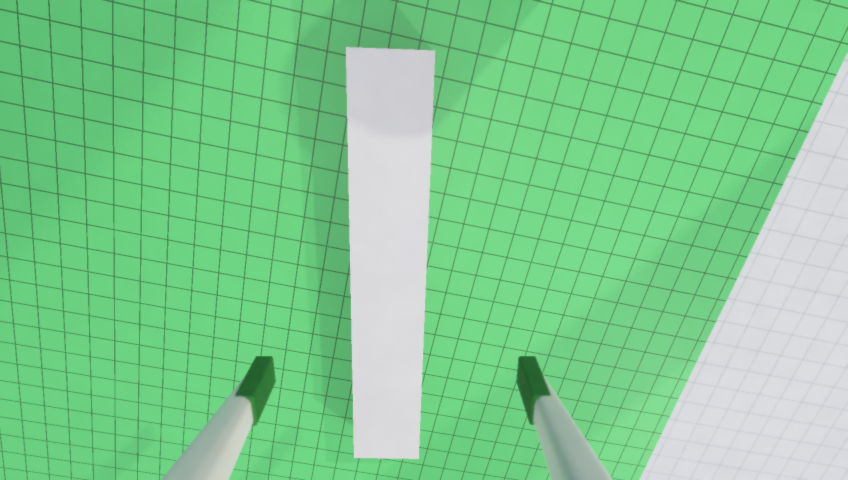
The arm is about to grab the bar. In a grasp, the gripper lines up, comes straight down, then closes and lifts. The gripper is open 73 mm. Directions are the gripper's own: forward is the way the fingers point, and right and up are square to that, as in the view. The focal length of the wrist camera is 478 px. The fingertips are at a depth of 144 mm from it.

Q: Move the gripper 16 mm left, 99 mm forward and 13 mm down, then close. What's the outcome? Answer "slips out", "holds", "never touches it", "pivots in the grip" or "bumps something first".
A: holds

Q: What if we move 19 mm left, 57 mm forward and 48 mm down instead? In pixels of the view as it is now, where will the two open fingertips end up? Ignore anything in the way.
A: [278, 382] and [441, 382]

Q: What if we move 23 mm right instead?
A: [351, 368] and [592, 368]
